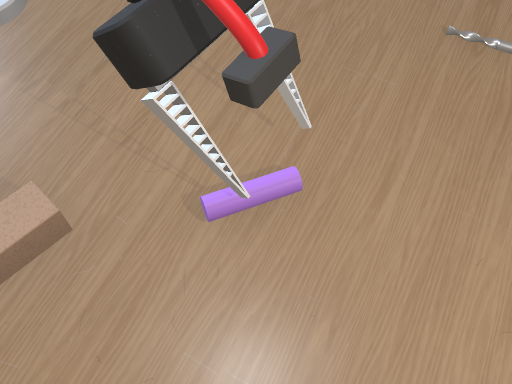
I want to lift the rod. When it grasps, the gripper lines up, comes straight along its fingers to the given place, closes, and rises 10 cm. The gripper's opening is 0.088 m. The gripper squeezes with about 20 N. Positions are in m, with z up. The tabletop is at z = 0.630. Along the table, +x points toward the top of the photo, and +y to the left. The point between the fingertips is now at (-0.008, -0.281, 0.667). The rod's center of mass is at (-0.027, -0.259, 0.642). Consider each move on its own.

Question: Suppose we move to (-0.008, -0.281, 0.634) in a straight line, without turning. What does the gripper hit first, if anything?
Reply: The rod

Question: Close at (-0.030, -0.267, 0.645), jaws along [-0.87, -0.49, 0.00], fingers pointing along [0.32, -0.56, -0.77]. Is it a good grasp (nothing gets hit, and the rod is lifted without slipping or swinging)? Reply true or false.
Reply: true

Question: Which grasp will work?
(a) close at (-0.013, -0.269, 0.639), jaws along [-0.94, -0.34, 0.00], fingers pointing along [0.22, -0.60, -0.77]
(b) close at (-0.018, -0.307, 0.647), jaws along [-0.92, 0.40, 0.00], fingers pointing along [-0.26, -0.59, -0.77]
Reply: (a)

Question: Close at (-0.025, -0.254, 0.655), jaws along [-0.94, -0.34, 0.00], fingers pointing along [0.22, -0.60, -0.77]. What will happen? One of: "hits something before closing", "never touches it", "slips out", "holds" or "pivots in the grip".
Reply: slips out

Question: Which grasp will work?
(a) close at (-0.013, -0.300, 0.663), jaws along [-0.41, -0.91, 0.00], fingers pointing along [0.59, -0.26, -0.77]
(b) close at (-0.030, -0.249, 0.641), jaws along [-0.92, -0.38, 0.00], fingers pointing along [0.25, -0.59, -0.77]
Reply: (b)
